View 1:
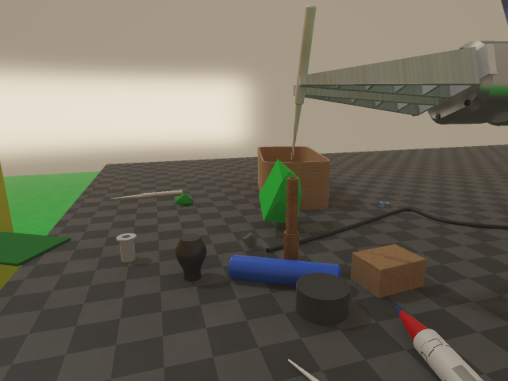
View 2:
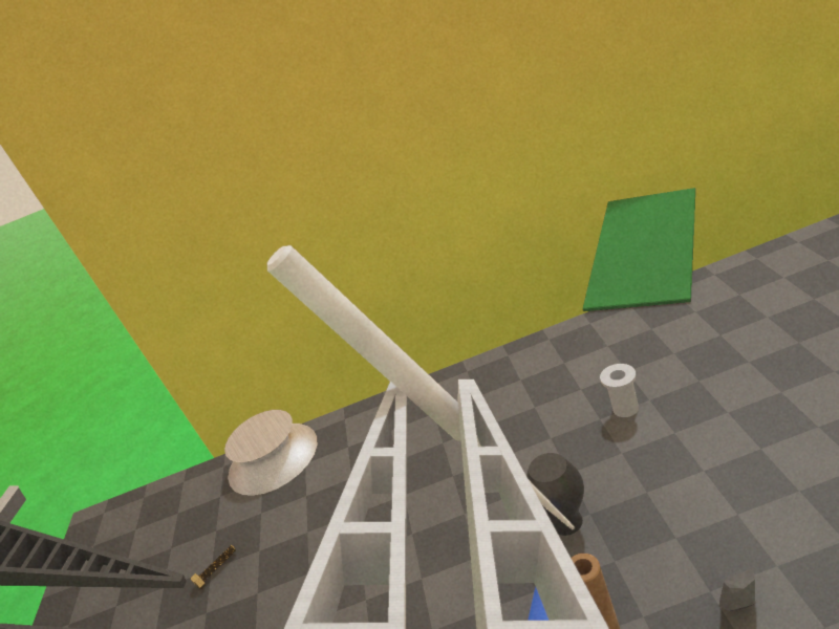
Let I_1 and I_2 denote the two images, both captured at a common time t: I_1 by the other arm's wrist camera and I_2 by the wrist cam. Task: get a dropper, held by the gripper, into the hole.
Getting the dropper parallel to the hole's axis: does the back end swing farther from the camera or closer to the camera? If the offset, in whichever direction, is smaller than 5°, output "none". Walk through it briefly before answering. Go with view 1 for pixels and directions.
If it were straight, the dropper would be seen about 82° from end-on
It's seen about 61° from end-on
Its back end leans 82 - 61 = 21° closer to the camera, so its bottom points farther from the camera
Final answer: farther
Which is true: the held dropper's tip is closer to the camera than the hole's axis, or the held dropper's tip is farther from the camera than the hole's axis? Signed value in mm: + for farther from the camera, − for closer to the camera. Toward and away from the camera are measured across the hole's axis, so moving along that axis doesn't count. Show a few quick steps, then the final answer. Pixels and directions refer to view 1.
View 1: bottom at (292, 158), hole at (292, 178)
View 2: bottom at (572, 528), hole at (582, 566)
Let g be the gap along the axis, d the offset away from view 1's camera, and s the offset to the right in view 1
s ≈ -1.0 mm
In view 1 it looks 17.1 mm out along the axis: 0.98 g + 0.2 d = 17.1
In view 2 it looks 1.0 mm across the axis (right is positive): 0.95 d - 0.31 s = 1.0
Solving: g = 17.3 mm, d = 0.7 mm
Final answer: 0.7
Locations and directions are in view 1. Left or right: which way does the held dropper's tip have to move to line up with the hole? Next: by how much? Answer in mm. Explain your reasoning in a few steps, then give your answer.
Bottom at (292, 158), hole at (292, 178)
Gap along the axis ≈ 17.3 mm
Pushed straight in, it lands at (291, 177)
Its miss has a component of 1.1 px left
Scale that way ≈ 1.11 px/mm
Offset = 1.1 / 1.11 = 1.0 mm
Final answer: right, 1.0 mm
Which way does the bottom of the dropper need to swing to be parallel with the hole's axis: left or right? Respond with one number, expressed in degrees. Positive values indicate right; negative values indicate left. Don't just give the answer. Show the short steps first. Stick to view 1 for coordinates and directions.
Bottom at (292, 158)
50 mm back along its center line: (298, 104)
If it were straight, that would be at (293, 100)
The difference has a component of 5.5 px right
At about 1.21 px/mm, that's 5.5 / 1.21 = 4.5 mm
Its back end leans asin(4.5 / 50) = 5° that way, so its bottom points left
Final answer: 5
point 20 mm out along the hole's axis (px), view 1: (293, 156)
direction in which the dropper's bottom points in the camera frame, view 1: [-0.04, 0.82, 0.57]
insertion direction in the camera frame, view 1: [0.01, 0.97, 0.24]
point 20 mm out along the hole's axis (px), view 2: (568, 524)
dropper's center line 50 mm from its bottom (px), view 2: (468, 432)
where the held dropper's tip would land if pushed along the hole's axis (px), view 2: (585, 564)
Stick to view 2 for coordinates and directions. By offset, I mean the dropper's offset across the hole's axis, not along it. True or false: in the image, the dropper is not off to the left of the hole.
True
